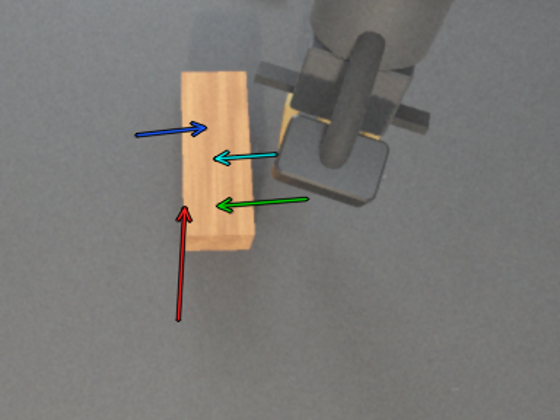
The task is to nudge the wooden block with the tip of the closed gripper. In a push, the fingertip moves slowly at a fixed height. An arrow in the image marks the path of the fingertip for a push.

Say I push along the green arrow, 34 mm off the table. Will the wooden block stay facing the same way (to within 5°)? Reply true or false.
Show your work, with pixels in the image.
The push goes from (306, 199) to (218, 206).
In the image, it goes mostly left.
The center of mass is at (215, 160). Projected to the push's height, it's at (216, 153).
The push's line passes below the center of mass.
Pushing left, below the center of mass, turns it clockwise.
Answer: false
